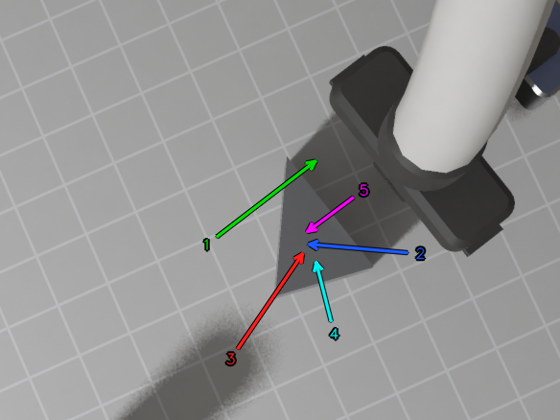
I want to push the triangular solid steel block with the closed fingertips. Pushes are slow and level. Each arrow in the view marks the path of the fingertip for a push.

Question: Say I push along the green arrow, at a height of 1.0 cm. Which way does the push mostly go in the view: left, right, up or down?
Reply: right

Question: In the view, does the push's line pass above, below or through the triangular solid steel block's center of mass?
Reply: Above it

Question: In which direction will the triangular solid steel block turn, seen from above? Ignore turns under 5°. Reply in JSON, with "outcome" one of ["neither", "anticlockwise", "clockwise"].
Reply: {"outcome": "clockwise"}
